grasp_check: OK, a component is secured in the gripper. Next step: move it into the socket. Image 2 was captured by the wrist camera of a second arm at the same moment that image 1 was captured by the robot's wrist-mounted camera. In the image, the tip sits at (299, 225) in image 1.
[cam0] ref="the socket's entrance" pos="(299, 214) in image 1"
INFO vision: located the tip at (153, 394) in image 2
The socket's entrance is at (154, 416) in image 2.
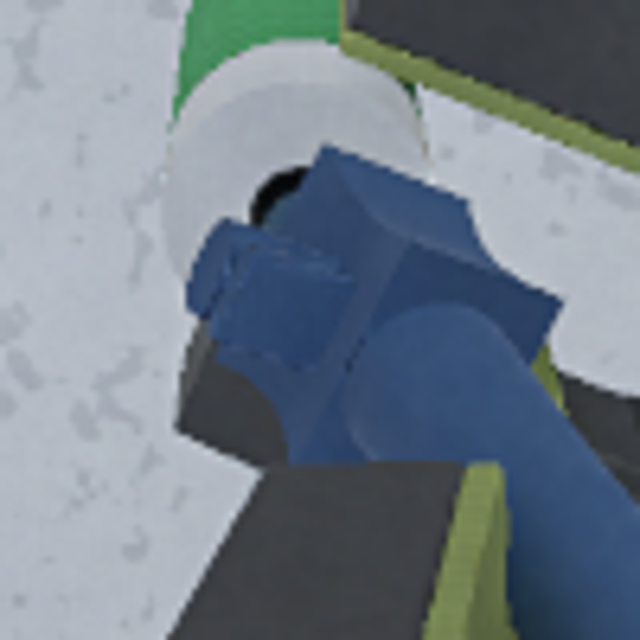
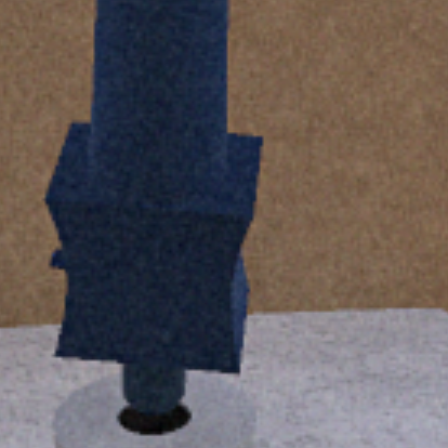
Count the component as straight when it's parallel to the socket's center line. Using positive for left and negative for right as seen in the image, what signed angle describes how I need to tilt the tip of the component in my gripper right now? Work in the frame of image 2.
-3°
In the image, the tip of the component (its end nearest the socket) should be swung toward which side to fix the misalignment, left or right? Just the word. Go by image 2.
right
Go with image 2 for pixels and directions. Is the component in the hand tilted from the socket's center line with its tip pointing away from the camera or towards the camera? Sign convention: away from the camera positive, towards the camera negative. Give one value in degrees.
16
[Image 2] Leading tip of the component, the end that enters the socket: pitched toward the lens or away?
Away
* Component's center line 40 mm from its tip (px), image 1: (546, 531)
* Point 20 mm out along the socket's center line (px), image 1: (304, 337)
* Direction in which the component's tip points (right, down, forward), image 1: [-0.48, -0.52, 0.71]
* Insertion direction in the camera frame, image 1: [-0.21, -0.51, 0.83]
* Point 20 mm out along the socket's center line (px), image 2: (143, 197)
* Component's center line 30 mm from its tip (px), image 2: (159, 90)
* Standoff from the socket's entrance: 2 mm
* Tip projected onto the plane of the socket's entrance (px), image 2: (154, 416)
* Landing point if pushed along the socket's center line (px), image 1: (299, 214)
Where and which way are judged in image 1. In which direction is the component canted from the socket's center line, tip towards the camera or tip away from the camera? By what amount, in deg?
Towards, 3°
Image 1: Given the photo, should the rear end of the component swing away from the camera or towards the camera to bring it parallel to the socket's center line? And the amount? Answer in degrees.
Towards, 3°
